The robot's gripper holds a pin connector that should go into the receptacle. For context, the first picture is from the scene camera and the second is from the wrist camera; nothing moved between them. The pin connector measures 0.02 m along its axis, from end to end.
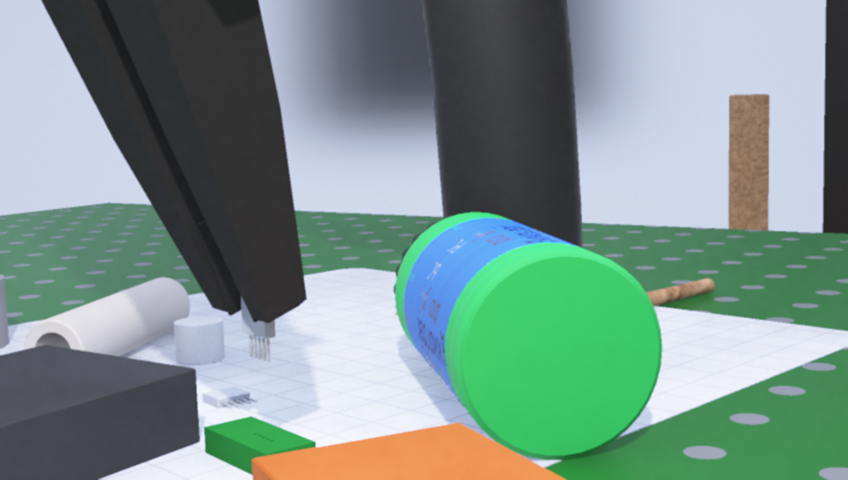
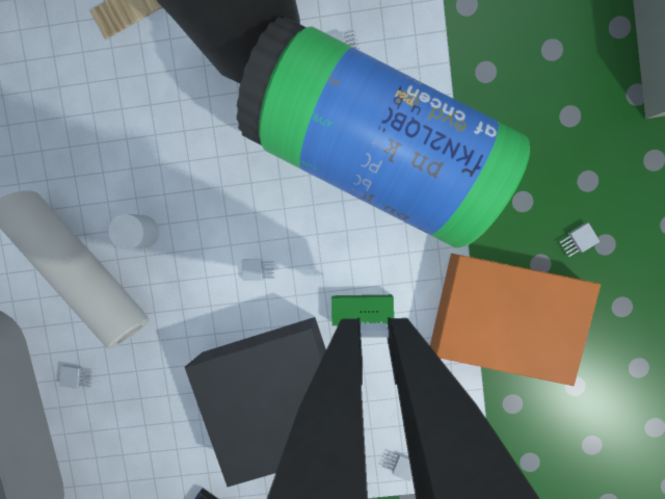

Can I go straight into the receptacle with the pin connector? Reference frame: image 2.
Yes. It's lined up and straight, so slide it straight in.

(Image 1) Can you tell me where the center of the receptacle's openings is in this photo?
(264, 437)

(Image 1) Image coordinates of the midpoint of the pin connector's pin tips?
(260, 359)

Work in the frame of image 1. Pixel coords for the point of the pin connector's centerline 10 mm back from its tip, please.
(258, 327)

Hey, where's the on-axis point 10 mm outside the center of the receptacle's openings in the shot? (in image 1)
(262, 405)

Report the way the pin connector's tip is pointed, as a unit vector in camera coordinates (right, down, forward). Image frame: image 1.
[0.03, 0.99, 0.13]

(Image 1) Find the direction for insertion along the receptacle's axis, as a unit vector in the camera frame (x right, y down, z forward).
[0.03, 0.99, 0.13]

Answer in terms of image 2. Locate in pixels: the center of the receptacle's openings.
(369, 311)

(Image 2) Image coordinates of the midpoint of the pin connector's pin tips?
(371, 322)

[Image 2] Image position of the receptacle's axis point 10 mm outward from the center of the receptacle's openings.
(370, 315)

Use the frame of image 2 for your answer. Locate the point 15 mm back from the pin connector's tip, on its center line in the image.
(373, 330)

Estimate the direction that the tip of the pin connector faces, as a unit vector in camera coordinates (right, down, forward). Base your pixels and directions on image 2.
[0.03, -0.07, 1.00]

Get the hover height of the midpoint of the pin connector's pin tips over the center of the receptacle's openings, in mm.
24.7

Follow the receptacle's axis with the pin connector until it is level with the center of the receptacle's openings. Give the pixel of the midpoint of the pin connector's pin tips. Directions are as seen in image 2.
(369, 311)

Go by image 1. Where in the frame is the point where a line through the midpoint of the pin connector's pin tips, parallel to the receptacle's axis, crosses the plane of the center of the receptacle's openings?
(264, 437)

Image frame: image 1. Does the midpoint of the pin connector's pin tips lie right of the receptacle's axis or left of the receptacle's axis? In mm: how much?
0.0 mm
